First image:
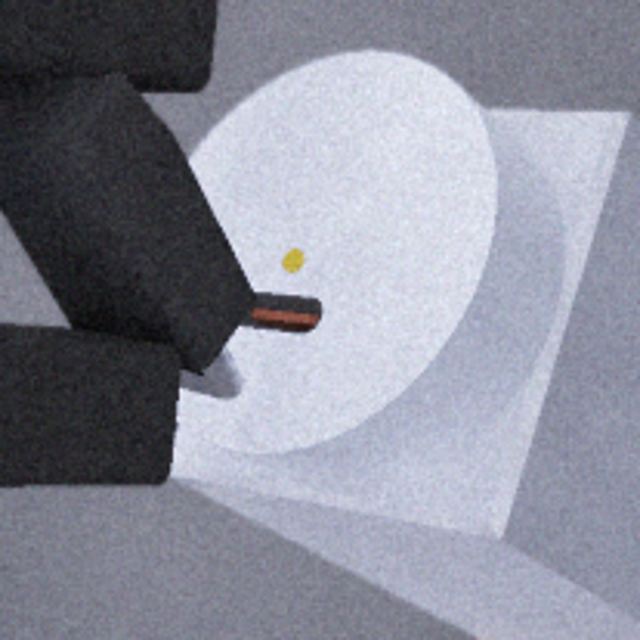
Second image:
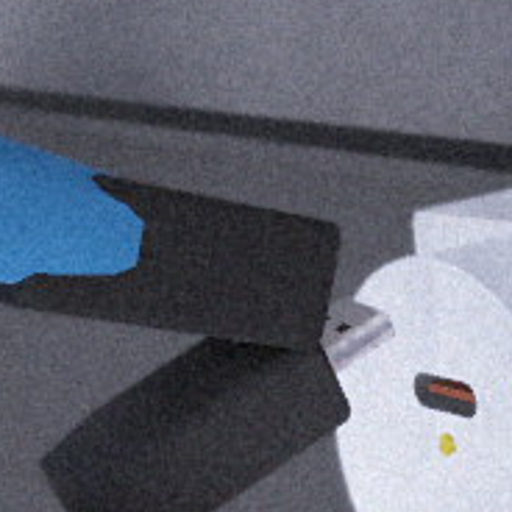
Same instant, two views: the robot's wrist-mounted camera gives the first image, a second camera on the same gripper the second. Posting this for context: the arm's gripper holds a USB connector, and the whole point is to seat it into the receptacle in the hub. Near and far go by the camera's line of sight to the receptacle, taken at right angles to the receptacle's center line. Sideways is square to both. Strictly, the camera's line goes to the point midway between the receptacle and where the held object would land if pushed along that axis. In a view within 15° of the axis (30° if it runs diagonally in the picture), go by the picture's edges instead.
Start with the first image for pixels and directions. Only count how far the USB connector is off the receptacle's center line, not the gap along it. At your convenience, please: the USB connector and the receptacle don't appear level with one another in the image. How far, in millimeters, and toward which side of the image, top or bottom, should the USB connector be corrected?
Toward the top, 8 mm

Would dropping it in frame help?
No

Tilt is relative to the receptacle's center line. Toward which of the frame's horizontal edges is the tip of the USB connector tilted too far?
Toward the bottom edge

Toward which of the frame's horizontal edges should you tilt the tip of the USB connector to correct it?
Toward the top edge

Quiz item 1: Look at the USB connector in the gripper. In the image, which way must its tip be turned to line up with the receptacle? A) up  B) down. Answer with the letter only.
A
